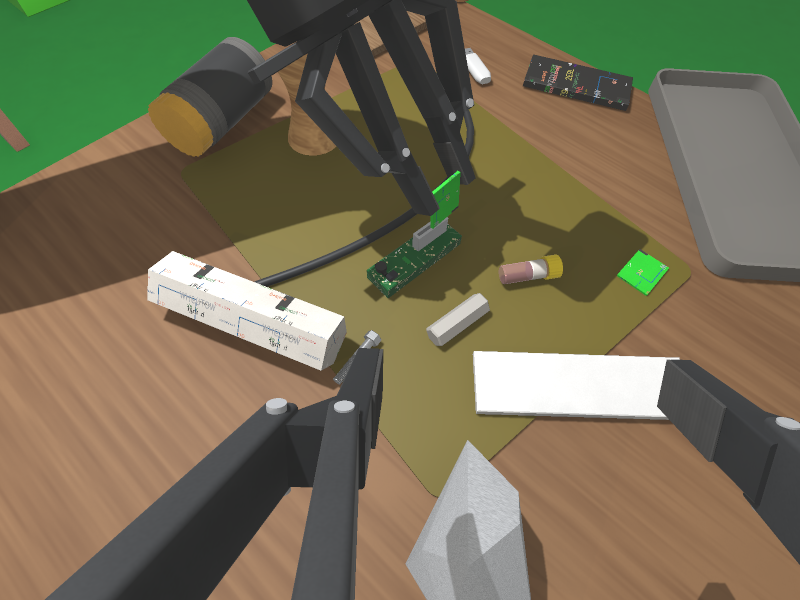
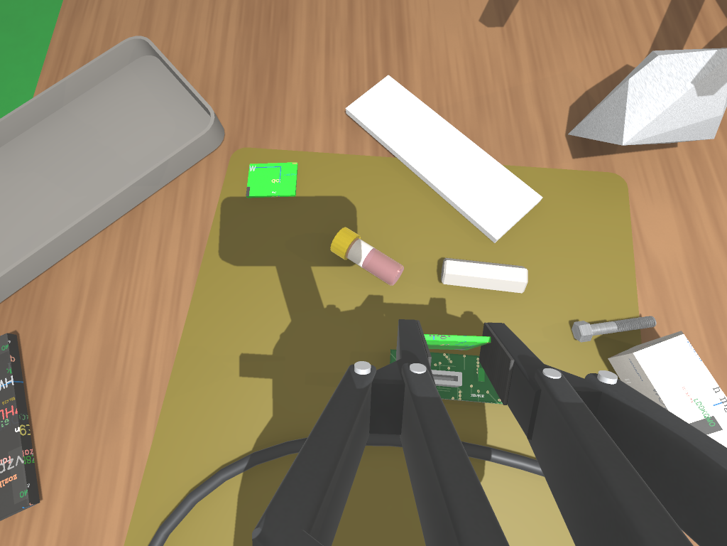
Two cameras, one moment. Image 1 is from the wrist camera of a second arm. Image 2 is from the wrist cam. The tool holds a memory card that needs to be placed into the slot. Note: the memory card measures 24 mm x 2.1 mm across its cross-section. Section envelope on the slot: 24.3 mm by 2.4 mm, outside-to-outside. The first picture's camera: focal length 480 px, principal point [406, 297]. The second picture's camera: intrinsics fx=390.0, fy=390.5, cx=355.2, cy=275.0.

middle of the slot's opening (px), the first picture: [430, 225]
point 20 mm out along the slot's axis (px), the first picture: [433, 206]
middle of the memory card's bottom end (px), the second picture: [438, 346]
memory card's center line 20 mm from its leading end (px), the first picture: [445, 196]
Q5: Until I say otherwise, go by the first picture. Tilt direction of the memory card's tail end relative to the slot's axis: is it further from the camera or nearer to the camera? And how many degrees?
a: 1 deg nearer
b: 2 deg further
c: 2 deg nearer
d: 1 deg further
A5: c
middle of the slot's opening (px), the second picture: [431, 376]
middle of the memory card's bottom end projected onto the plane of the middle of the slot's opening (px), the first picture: [441, 236]
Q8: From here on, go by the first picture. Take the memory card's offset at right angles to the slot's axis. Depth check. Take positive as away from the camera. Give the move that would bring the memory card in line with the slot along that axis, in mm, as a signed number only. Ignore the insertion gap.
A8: +7.6
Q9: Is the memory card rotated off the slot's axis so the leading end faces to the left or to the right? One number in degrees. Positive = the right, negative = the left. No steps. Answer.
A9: 5
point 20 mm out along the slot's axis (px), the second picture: [436, 373]
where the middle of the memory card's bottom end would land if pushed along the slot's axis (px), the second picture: [433, 352]
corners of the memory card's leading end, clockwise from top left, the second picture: [410, 343], [466, 345], [466, 350], [410, 348]
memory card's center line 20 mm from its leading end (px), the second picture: [448, 341]
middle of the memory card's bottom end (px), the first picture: [444, 217]
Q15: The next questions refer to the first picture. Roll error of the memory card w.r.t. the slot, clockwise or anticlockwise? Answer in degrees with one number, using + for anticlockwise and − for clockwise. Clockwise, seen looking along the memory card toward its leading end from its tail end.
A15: 3
